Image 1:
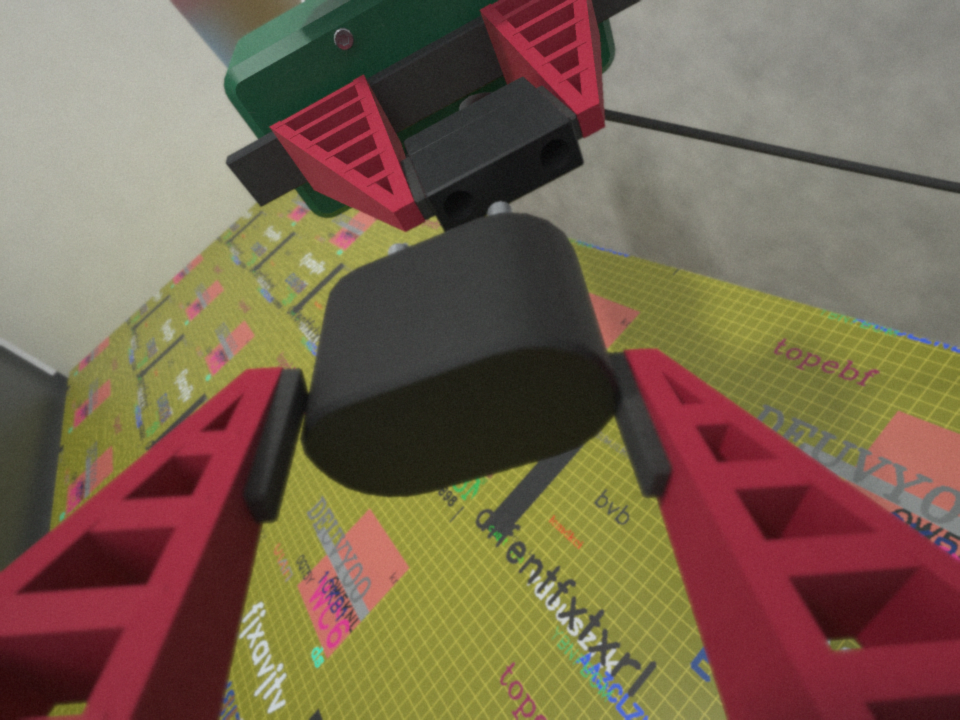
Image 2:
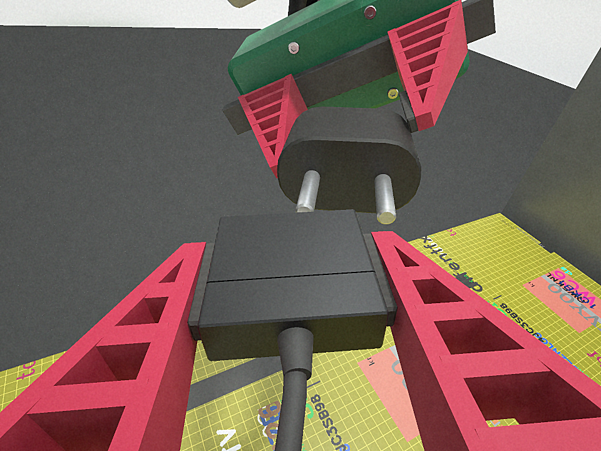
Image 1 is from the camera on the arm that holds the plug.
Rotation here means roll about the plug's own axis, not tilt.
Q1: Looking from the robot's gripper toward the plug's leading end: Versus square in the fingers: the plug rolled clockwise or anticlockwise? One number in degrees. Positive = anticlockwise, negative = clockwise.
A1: +23
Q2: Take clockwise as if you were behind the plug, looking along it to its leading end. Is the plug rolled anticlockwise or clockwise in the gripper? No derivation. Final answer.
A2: anticlockwise
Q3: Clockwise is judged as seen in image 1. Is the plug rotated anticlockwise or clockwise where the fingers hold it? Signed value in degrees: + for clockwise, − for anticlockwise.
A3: -23
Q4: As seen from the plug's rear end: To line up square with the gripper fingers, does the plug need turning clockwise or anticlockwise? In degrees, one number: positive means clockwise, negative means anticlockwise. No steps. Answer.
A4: +23
